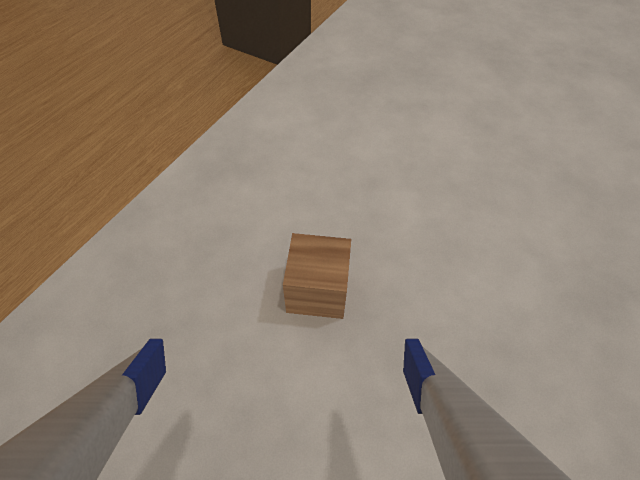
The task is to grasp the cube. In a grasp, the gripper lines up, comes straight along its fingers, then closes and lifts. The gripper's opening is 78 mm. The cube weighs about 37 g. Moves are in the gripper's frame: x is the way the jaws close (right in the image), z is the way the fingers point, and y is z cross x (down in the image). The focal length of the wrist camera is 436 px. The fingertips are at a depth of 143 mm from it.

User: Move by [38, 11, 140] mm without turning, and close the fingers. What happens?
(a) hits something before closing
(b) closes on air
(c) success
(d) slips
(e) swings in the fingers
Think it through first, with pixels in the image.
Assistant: Open fingertips: [298, 258] and [419, 258]
Their height above the table: 38 mm
Way in: a finger hits the cube at [296, 272].
Answer: a
